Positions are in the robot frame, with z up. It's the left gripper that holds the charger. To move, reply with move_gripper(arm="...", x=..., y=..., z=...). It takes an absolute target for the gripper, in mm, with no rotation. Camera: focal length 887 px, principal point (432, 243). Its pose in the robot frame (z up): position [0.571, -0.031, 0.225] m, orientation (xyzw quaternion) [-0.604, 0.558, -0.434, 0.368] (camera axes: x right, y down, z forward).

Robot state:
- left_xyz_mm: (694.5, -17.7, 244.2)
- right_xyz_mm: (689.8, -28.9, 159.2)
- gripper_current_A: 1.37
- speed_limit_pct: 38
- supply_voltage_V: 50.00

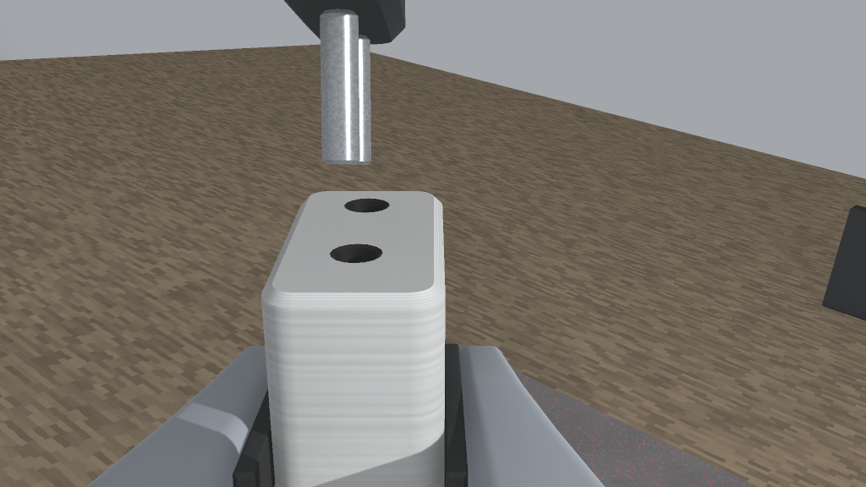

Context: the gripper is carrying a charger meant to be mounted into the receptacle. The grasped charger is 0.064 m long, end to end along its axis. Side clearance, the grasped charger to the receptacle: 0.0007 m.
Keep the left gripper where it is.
move_gripper(arm="left", x=694.5, y=-17.7, z=244.2)
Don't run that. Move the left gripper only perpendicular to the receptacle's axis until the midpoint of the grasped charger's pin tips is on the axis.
move_gripper(arm="left", x=697.3, y=-18.9, z=244.3)
